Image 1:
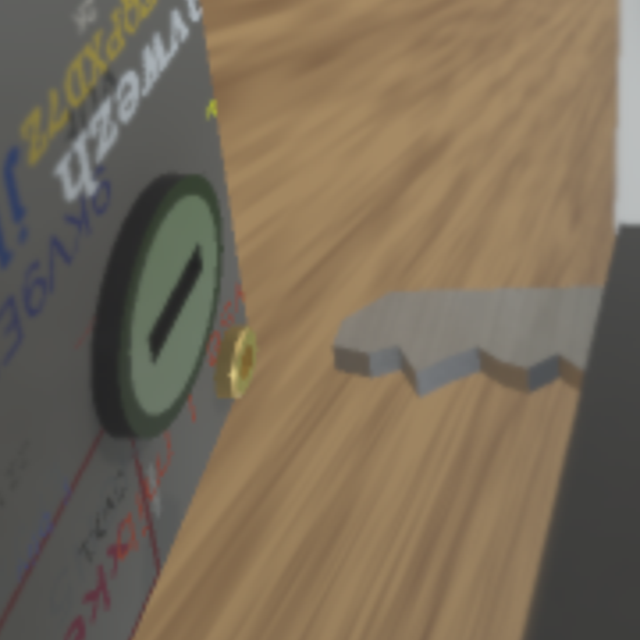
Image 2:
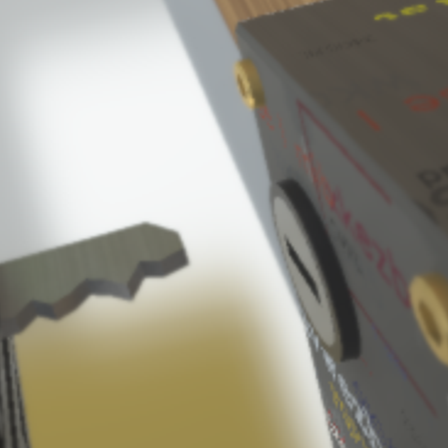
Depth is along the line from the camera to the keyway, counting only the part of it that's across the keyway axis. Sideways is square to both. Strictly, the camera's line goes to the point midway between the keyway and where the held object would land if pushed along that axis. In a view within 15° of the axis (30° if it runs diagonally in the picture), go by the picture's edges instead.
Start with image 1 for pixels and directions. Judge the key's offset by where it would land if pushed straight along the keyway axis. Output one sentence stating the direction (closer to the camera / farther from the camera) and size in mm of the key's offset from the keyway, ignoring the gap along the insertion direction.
The key is 4 mm farther from the camera.
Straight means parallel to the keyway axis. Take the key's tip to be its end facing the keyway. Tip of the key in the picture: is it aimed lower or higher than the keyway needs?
lower
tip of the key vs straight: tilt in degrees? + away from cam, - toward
+2.0°
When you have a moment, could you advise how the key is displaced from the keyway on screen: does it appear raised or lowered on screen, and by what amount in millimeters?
Lowered, 3 mm
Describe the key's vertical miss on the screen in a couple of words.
Too far down
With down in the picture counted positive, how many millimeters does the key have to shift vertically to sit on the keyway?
-3 mm
